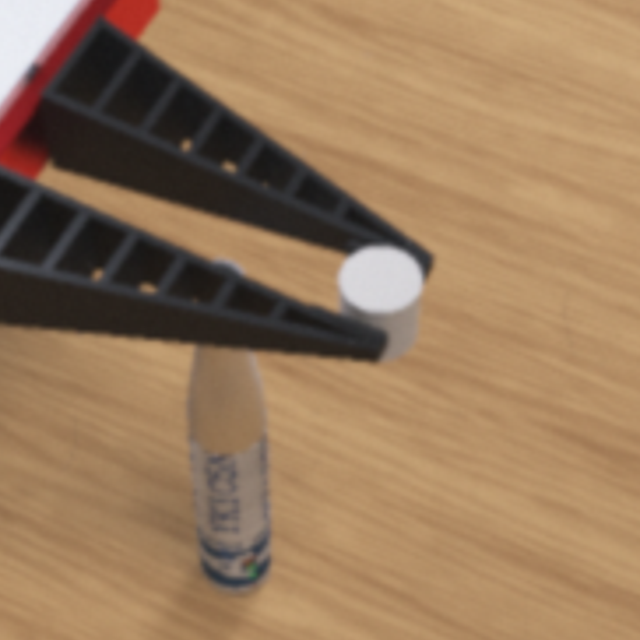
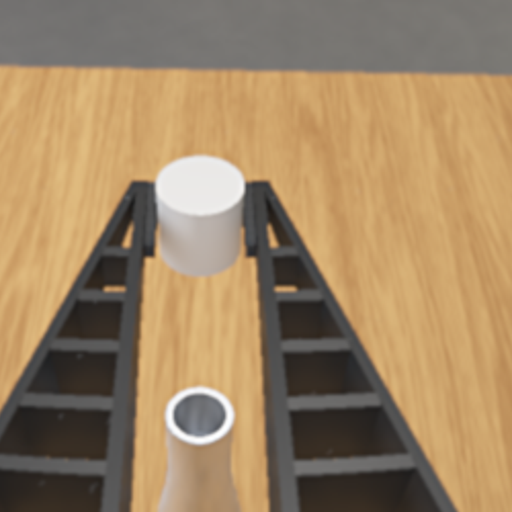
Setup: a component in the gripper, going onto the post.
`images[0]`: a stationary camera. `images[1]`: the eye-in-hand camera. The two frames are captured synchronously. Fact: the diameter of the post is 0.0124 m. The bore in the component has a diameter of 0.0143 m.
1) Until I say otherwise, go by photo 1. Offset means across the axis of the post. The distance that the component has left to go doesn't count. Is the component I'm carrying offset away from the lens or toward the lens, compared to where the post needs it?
It's offset toward the lens.
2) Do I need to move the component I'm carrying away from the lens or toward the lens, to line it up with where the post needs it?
I need to move it away from the lens.
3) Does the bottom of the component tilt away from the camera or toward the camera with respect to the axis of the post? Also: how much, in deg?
0.0°
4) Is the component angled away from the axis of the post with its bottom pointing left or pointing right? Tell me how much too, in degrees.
0.0°
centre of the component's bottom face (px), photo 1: (378, 330)
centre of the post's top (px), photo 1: (218, 279)
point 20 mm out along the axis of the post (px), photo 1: (215, 222)
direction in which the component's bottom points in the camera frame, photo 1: [0.06, 0.54, 0.84]
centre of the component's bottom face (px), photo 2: (200, 247)
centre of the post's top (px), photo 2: (199, 414)
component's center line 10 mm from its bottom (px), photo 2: (200, 213)
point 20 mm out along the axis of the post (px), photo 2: (199, 351)
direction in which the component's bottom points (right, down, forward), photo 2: [0.00, 0.84, 0.54]
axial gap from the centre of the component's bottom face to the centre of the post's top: 3.8 mm
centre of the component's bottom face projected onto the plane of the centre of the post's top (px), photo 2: (200, 259)
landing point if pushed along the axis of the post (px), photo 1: (377, 340)
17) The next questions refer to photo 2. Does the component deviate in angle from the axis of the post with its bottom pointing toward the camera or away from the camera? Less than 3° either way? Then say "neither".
neither
